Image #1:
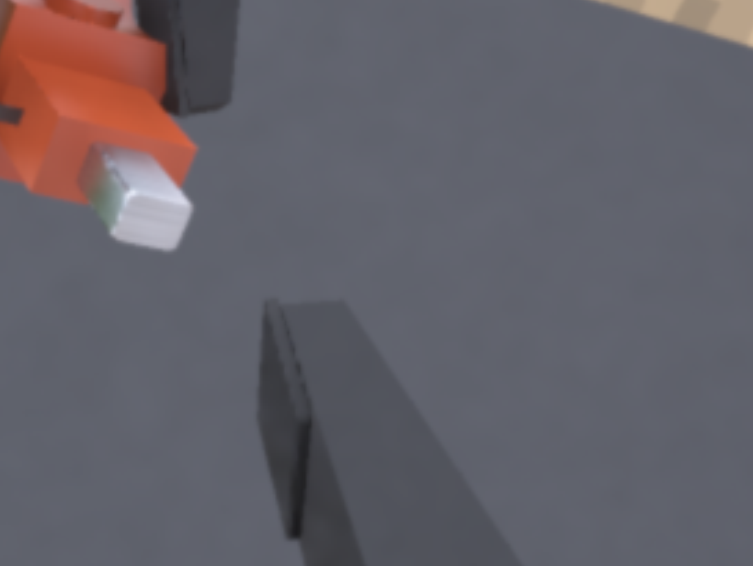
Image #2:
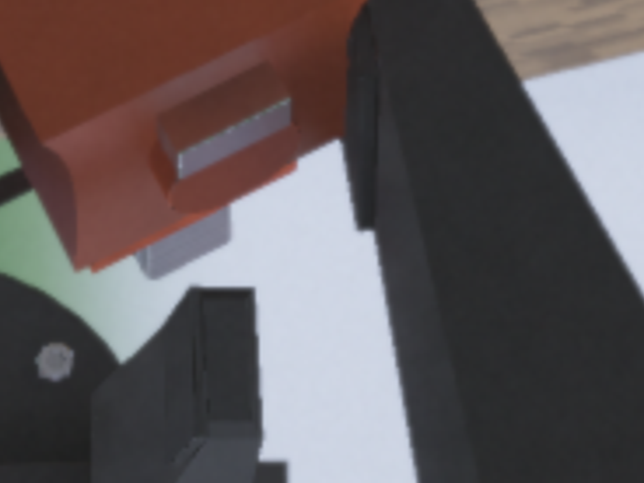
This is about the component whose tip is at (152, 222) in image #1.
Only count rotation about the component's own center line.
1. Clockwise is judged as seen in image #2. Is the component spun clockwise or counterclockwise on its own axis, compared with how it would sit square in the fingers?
counterclockwise
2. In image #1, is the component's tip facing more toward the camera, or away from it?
toward
